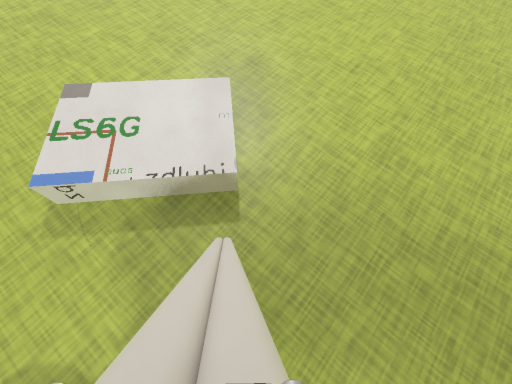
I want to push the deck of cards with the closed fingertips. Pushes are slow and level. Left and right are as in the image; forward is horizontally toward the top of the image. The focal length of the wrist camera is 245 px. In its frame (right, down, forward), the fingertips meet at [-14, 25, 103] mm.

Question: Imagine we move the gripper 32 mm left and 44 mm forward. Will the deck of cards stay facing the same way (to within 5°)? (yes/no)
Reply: yes
